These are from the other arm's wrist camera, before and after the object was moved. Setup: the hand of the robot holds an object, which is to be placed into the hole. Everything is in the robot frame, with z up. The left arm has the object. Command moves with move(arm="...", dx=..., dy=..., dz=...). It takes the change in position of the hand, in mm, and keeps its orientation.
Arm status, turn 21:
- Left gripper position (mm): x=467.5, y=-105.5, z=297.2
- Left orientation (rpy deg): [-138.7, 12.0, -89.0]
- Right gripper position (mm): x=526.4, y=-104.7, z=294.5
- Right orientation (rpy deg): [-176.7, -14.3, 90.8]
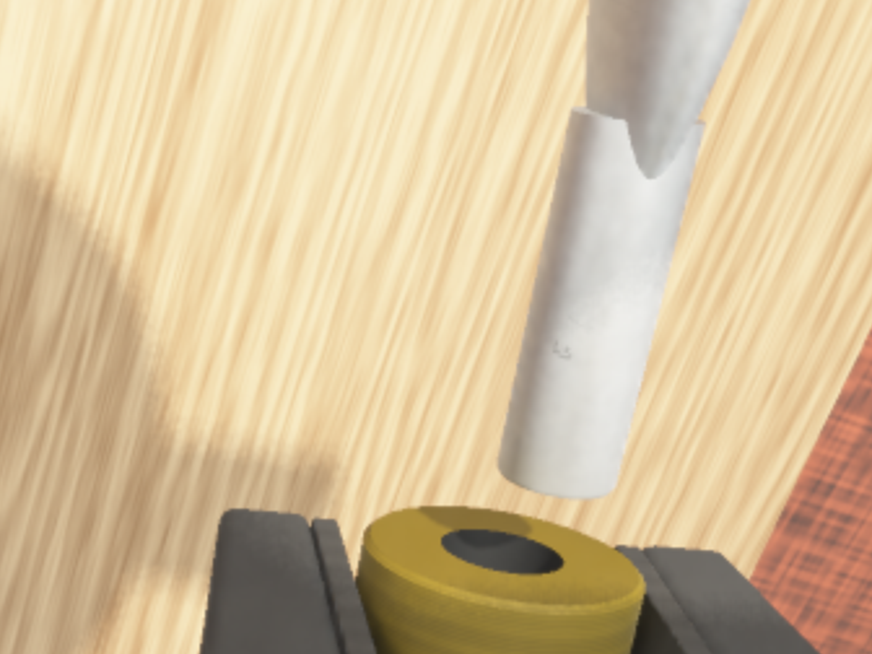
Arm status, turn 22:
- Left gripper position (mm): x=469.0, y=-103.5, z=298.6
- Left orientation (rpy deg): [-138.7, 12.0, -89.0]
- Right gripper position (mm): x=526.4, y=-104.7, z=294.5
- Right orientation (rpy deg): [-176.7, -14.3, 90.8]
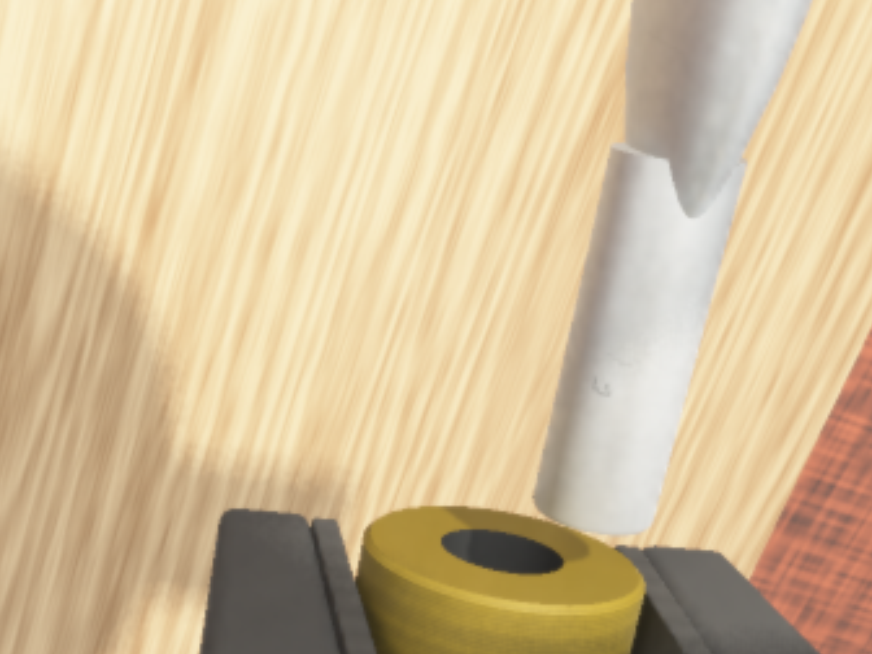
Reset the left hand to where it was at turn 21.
move(arm="left", dx=-1.5, dy=-2.0, dz=-1.4)
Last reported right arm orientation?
[-176.7, -14.3, 90.8]
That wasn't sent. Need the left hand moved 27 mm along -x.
move(arm="left", dx=-27.0, dy=0.0, dz=0.0)
